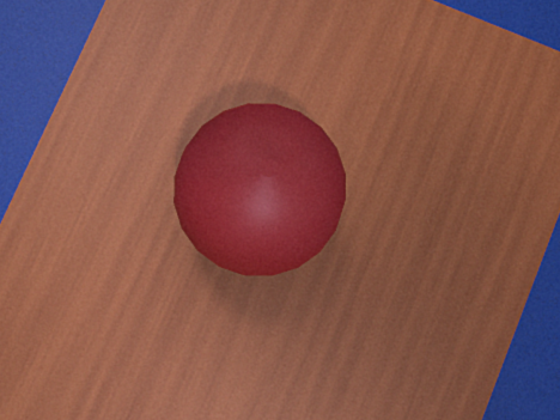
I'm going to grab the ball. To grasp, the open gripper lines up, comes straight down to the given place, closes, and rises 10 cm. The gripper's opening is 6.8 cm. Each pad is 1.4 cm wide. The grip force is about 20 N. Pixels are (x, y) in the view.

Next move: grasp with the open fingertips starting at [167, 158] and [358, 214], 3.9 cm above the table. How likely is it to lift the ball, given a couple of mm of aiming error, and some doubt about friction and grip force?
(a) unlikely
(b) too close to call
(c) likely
b
